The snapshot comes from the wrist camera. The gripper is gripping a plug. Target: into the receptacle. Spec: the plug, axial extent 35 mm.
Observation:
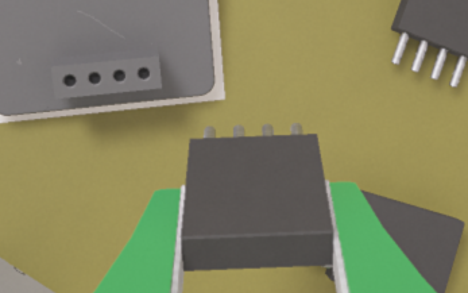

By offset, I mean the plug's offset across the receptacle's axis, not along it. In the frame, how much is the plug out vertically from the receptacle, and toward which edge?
3.1 mm, toward the bottom edge
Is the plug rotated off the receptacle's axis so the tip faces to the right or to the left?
right
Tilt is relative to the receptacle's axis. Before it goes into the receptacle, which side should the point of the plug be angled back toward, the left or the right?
It should be angled back toward the left.
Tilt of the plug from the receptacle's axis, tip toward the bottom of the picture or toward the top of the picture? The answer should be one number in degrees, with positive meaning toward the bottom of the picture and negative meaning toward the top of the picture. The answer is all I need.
-14
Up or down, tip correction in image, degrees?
Down 14°
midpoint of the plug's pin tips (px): [253, 129]
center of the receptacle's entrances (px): [107, 77]
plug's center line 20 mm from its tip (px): [255, 193]
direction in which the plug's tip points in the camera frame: [-0.03, -0.43, 0.90]
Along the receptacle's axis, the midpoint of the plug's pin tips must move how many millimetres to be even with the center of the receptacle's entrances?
Can't tell exactly when looking along the axis: roughly 28 to 48 mm. A side view would help.
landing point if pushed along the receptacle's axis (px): [229, 87]
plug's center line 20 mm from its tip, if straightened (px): [273, 164]
